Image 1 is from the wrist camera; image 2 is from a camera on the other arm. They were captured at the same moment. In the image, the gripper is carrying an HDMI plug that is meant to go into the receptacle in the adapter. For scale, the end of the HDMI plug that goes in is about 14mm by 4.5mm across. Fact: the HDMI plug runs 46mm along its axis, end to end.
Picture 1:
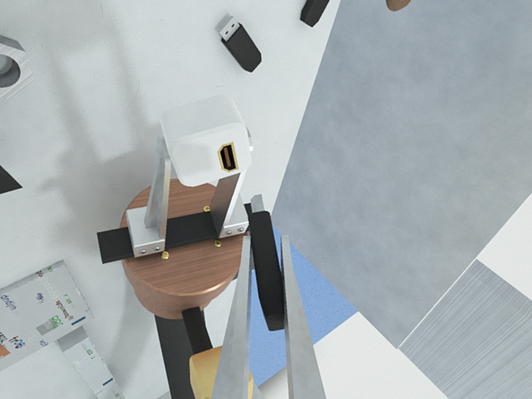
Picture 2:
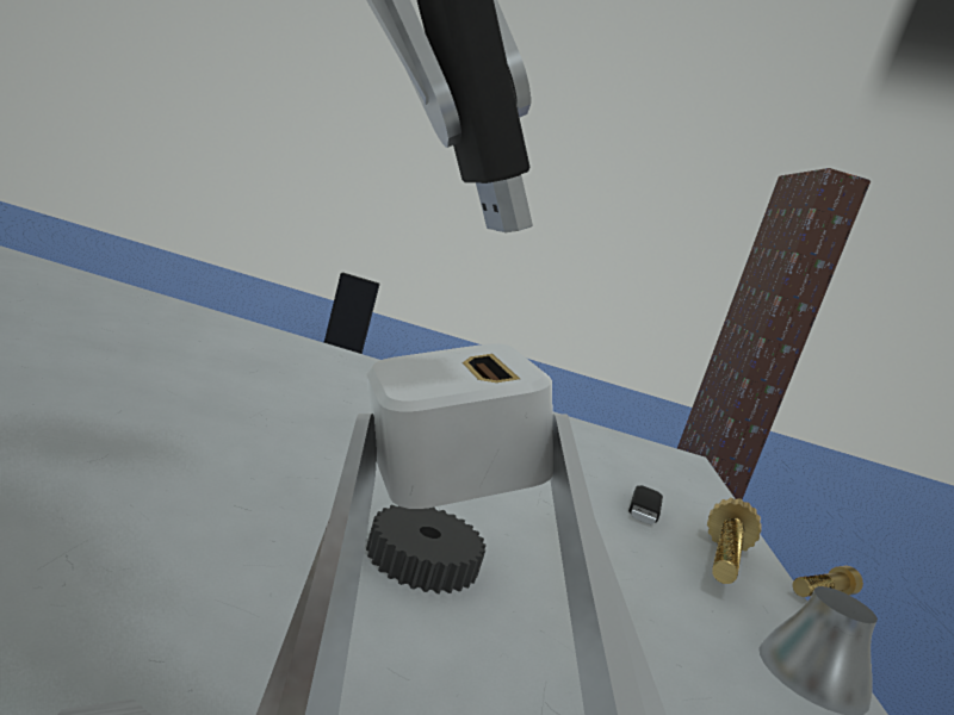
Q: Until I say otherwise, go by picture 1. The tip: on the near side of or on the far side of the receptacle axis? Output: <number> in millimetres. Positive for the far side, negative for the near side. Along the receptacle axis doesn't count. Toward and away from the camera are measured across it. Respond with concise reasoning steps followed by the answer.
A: Picture 1: tip at (257, 206), receptacle at (227, 158)
Picture 2: tip at (507, 227), receptacle at (488, 368)
Let g be the gap along the axis, d the offset away from picture 1's camera, and s the offset to the right in picture 1
s ≈ 4.0 mm
In picture 1 it looks 21.0 mm out along the axis: 0.72 g + 0.69 d - 0.01 s = 21.0
In picture 2 it looks 24.8 mm out along the axis: 0.95 g - 0.3 d + 0.13 s = 24.8
Solving: g = 26.5 mm, d = 2.9 mm
So: 2.9

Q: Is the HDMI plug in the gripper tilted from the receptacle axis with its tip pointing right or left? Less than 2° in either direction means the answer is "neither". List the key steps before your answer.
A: Tip at (257, 206)
30 mm back along its center line: (268, 275)
If it were straight, that would be at (285, 272)
The difference has a component of 16.1 px left
At about 2.99 px/mm, that's 16.1 / 2.99 = 5.4 mm
Its rear end leans asin(5.4 / 30) = 10° that way, so its tip points right
So: Right

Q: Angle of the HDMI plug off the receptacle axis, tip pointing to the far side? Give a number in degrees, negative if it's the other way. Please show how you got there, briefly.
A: If it were straight, the HDMI plug would be seen about 54° from end-on
It's seen about 51° from end-on
Its rear end leans 54 - 51 = 3° to the near side, so its tip points to the far side
So: 3
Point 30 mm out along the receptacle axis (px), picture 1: (249, 213)
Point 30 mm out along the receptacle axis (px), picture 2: (479, 209)
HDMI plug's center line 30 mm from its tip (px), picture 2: (465, 49)
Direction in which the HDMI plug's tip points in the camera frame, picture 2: [0.24, 0.92, 0.32]
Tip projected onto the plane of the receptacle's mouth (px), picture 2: (513, 368)
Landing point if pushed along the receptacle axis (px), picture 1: (238, 159)

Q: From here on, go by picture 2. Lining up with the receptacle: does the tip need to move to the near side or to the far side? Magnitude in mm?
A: Far side, 0.8 mm

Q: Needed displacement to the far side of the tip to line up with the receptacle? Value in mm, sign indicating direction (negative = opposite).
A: 0.8

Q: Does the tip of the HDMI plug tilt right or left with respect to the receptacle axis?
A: Right

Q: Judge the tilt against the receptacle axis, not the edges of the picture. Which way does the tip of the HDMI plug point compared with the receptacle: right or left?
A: Right
